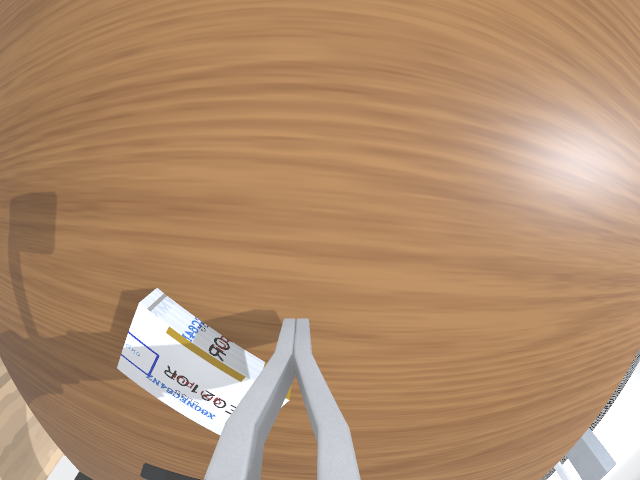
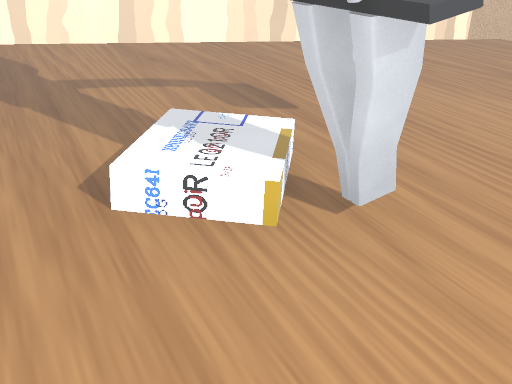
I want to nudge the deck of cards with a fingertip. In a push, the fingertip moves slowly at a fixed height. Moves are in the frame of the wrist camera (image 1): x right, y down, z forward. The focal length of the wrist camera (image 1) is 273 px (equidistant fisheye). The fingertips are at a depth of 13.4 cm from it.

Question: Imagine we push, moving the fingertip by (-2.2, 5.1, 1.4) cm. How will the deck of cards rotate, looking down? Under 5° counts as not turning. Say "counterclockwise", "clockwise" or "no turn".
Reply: clockwise
